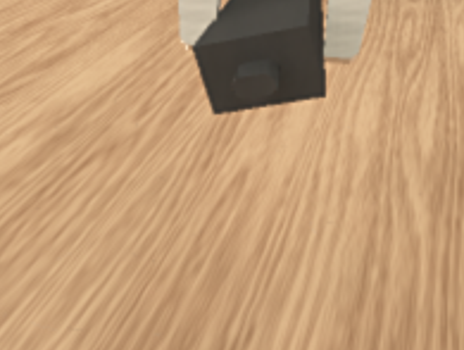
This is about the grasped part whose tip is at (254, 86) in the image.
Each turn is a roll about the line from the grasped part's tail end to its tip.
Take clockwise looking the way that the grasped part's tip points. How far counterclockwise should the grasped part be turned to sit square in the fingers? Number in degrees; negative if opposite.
18

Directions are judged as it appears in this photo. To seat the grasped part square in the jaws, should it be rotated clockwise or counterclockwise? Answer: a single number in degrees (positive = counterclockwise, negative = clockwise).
-18

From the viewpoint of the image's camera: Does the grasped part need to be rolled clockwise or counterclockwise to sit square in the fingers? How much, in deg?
clockwise, 18 degrees

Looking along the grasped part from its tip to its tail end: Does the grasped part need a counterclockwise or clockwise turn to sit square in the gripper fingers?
clockwise
